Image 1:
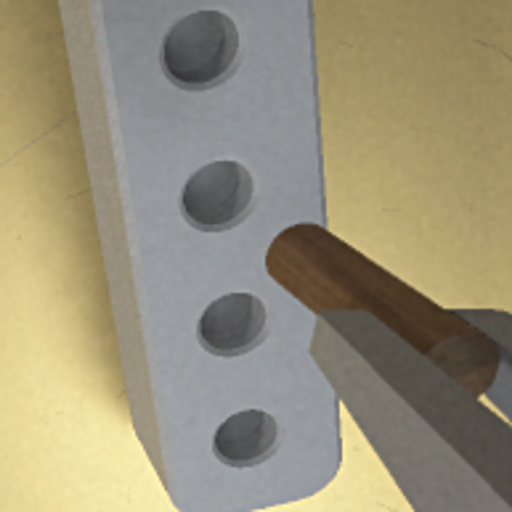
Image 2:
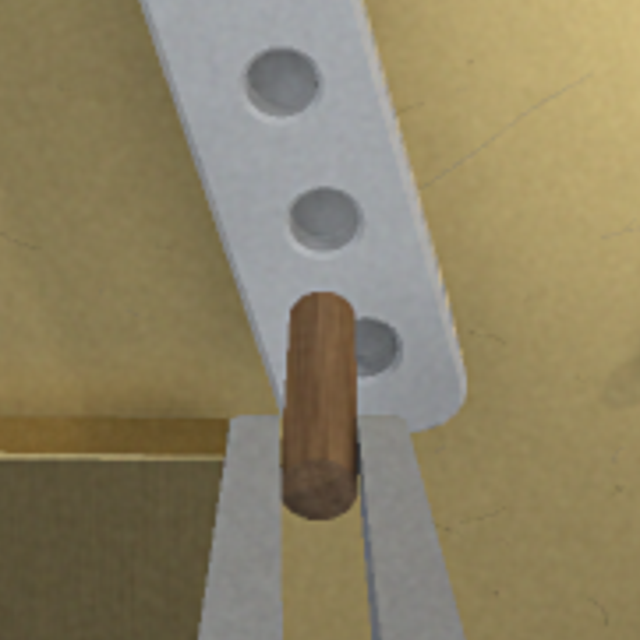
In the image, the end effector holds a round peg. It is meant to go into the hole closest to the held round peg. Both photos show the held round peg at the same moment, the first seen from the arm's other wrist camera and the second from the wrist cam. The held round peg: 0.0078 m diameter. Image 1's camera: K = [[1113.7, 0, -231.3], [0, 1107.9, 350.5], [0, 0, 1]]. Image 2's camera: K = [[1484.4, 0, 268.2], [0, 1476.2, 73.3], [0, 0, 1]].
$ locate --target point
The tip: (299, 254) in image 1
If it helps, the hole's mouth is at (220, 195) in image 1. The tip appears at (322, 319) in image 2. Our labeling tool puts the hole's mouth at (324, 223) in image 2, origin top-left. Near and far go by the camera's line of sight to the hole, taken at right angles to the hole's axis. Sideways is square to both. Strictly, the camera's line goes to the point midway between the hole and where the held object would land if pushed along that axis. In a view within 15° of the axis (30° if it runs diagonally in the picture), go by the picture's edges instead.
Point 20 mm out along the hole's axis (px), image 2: (329, 301)
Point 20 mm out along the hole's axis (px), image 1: (281, 256)
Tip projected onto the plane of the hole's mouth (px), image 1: (229, 186)
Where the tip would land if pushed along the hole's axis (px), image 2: (316, 231)
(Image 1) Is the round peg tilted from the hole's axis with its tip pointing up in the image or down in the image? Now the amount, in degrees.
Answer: Down, 4°
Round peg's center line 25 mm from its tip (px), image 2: (319, 457)
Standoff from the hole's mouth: 22.1 mm
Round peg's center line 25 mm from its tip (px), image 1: (425, 348)
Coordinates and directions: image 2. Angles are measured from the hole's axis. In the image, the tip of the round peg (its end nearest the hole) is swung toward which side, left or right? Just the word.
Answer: right
